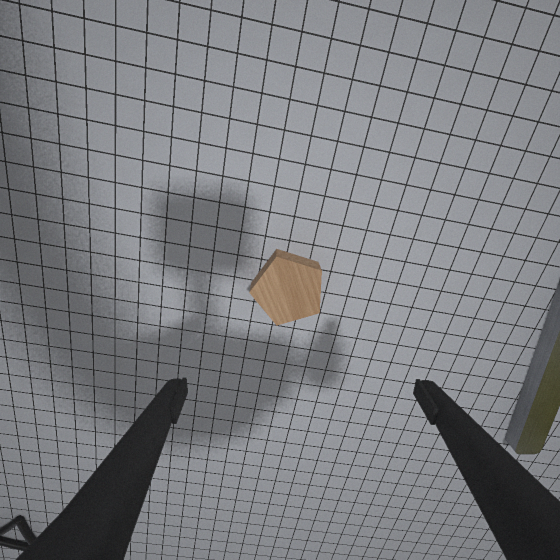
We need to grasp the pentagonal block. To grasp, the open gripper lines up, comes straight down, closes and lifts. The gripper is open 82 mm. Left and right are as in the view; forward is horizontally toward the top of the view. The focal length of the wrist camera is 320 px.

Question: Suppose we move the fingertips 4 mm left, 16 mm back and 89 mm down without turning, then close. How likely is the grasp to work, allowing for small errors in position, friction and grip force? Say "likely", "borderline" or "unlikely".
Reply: borderline

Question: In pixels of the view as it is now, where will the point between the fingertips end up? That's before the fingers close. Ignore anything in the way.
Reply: [284, 312]

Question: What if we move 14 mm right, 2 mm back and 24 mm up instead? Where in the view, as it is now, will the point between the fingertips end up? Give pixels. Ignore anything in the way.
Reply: [355, 444]

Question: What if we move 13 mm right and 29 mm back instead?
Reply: [331, 443]
